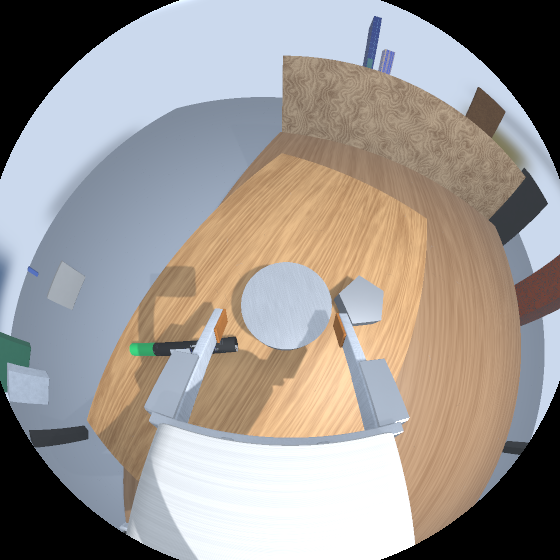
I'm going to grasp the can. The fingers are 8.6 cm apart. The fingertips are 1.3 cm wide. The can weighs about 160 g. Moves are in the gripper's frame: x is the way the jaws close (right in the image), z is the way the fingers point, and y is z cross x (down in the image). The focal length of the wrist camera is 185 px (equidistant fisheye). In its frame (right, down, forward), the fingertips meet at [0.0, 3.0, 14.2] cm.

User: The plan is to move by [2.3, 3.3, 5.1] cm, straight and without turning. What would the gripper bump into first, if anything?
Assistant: The can
